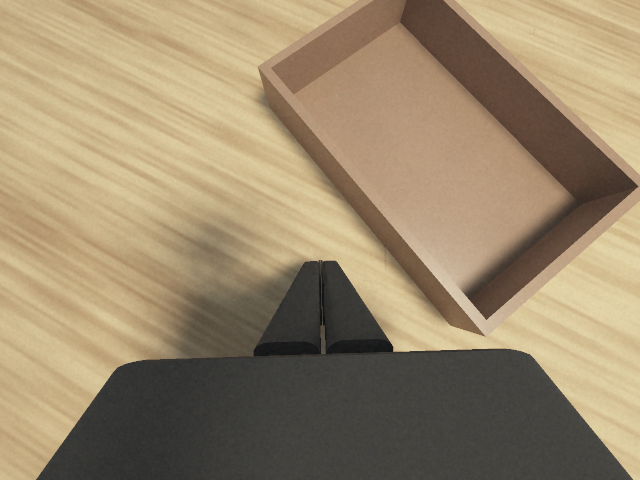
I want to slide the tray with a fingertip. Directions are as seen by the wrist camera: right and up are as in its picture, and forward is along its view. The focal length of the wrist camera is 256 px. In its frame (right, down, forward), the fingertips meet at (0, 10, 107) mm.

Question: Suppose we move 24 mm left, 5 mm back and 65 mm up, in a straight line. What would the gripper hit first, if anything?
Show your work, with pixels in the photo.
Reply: Path of the gripper's tip: (320, 264) to (261, 103)
Height above the table: 11 mm to 27 mm
Nothing is in the way.
Answer: Nothing
